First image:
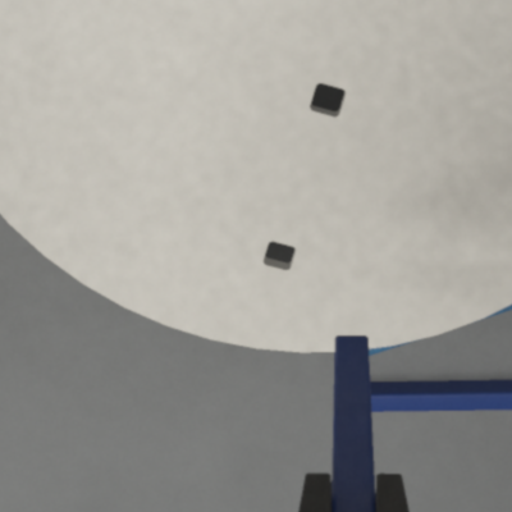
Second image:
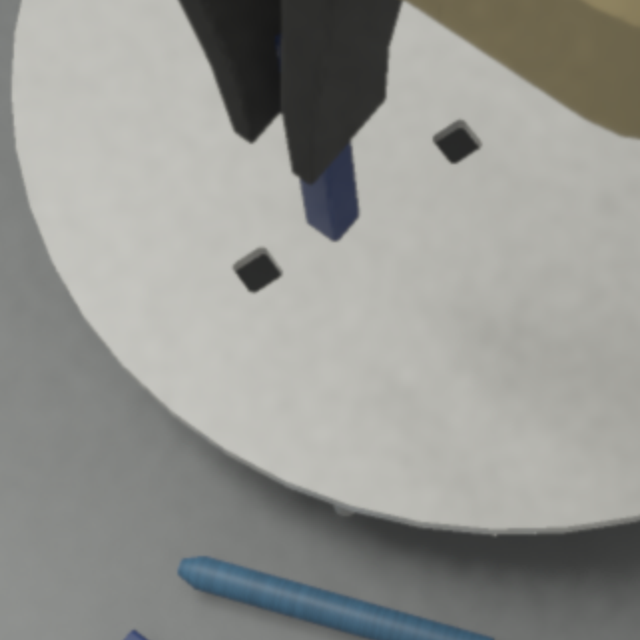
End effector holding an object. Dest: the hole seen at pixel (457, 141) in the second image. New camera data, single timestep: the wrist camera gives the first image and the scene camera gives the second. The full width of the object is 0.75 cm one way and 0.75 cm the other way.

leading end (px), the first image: (351, 348)
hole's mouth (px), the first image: (327, 100)
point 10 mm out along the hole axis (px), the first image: (326, 114)
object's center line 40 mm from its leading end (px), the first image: (353, 496)
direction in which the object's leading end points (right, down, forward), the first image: [0.03, -0.35, 0.94]
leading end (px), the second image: (333, 218)
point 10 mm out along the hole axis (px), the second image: (456, 118)
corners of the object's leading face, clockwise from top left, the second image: (329, 191), (362, 214), (336, 245), (303, 221)
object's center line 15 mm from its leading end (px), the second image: (327, 180)
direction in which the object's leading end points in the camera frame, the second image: [0.04, 0.40, 0.92]
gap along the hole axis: 44.3 mm
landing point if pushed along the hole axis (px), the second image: (347, 312)
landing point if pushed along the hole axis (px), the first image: (350, 244)

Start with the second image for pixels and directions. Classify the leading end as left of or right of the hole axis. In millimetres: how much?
left, 24.5 mm

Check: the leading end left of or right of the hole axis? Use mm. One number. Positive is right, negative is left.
-24.5

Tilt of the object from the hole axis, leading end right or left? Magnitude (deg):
left, 0.2°

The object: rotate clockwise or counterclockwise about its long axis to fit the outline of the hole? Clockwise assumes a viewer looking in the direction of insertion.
clockwise

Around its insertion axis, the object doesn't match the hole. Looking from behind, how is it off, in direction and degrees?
Counter-clockwise by 17.2°

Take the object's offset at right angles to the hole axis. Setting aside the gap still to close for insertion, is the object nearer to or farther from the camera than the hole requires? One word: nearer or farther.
nearer

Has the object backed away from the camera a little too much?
No

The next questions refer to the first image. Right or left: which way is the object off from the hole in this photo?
It's off to the right.

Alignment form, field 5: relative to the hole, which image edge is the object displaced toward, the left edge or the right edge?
Right edge

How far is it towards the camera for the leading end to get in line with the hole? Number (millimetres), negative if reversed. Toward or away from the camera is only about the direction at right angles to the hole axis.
+42.5

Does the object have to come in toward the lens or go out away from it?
in
